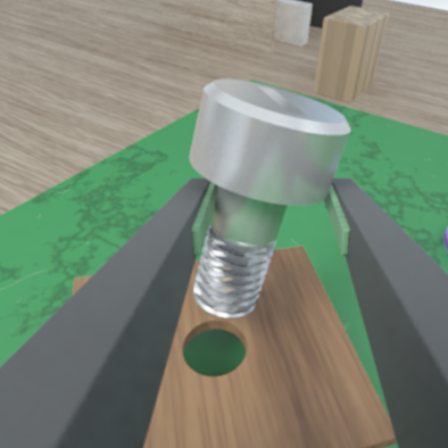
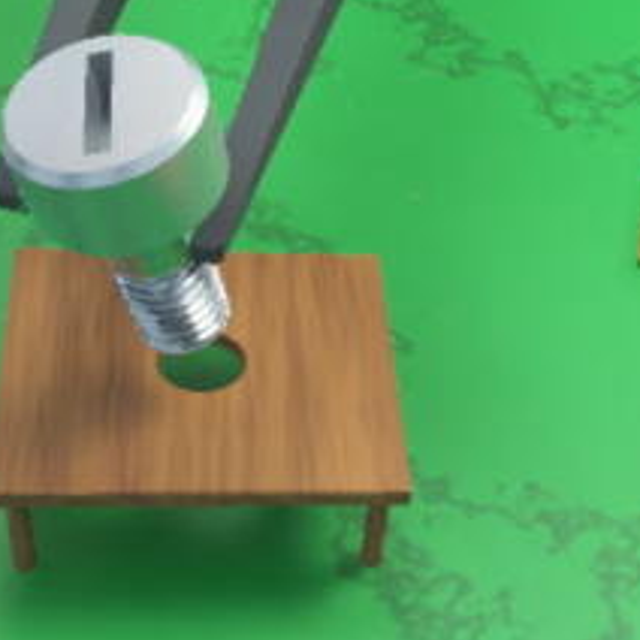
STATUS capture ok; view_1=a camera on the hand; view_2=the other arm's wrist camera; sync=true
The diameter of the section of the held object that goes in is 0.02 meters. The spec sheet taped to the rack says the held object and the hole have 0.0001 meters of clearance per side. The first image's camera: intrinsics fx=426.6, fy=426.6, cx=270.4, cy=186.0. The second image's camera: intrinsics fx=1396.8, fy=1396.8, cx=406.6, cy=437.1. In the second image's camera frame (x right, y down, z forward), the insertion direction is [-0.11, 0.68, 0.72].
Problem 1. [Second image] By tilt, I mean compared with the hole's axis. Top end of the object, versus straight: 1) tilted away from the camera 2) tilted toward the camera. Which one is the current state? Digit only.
2
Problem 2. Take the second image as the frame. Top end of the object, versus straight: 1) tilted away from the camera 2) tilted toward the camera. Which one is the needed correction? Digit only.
1
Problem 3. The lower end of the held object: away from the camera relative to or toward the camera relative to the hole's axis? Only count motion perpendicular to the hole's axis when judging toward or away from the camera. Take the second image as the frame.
Toward
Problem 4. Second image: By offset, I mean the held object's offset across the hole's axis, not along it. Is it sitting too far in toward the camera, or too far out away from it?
Too far in toward the camera
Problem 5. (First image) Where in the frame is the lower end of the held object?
(224, 298)
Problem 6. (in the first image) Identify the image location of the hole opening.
(215, 346)
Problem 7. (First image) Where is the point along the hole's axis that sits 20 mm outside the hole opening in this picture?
(215, 304)
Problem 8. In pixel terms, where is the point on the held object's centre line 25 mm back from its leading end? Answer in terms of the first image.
(244, 227)
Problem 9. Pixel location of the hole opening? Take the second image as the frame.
(201, 360)
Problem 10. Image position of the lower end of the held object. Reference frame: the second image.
(184, 319)
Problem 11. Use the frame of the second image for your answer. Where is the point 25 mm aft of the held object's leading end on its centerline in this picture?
(153, 241)
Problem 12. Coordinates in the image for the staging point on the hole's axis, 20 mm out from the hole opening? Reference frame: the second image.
(201, 292)
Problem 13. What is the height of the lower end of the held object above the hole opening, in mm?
16.5 mm
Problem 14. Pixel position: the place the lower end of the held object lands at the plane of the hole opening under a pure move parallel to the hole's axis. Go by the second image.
(184, 375)
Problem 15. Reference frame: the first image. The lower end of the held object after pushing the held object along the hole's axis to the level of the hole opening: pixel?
(223, 332)
